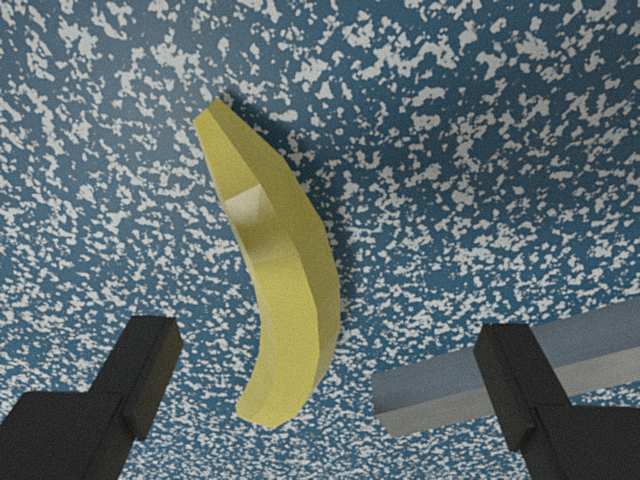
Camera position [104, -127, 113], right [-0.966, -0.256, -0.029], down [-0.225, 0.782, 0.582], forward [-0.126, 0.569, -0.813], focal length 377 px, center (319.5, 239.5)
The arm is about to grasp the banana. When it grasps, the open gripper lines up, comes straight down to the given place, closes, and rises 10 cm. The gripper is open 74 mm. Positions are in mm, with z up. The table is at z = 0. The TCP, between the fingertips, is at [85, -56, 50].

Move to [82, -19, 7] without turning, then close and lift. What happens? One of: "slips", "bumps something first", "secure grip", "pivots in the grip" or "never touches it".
secure grip

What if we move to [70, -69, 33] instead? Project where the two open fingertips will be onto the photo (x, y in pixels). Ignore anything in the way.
[256, 263] and [531, 268]

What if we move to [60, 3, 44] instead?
[249, 436] and [455, 442]

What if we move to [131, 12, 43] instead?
[46, 414] and [253, 420]

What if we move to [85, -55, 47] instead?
[184, 323] and [470, 329]

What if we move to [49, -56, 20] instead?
[322, 281] and [551, 286]

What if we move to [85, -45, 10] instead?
[215, 264] and [425, 267]
